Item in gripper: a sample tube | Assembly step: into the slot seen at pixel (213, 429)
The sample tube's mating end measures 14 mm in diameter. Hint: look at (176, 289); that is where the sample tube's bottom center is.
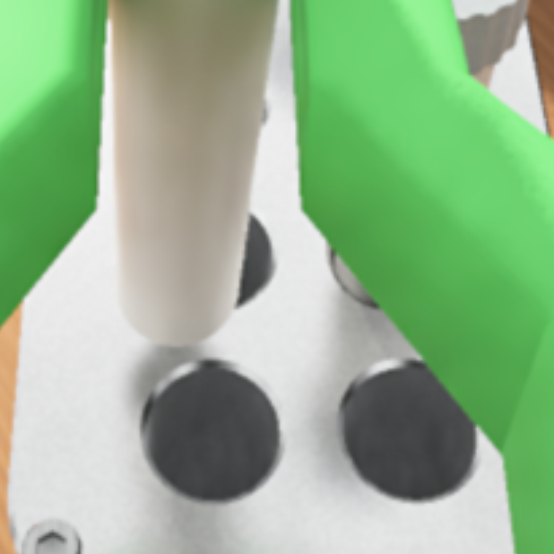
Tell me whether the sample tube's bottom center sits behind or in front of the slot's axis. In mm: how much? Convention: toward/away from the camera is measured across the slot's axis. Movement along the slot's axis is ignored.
behind, 11.0 mm
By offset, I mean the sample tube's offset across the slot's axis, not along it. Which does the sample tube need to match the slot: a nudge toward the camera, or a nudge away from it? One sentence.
It needs a nudge toward the camera.
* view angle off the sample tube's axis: 22°
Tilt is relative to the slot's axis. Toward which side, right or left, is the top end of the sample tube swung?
right
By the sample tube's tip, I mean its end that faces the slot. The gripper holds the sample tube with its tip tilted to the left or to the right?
The tip is tilted to the left.
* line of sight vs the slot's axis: 23°
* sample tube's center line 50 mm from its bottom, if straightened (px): (170, 24)
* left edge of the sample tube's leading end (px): (121, 288)
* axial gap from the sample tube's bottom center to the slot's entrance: 12.5 mm
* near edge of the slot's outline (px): (214, 498)
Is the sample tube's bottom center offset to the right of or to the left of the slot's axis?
left
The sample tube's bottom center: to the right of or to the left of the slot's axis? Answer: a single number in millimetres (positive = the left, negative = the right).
4.2
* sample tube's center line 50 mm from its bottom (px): (189, 72)
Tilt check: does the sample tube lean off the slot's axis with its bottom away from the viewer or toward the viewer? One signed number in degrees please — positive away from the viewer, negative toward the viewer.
6
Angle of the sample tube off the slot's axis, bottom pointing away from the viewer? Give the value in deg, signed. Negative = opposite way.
6
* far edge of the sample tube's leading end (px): (176, 237)
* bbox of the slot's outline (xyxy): [146, 365, 280, 497]
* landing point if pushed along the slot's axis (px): (177, 339)
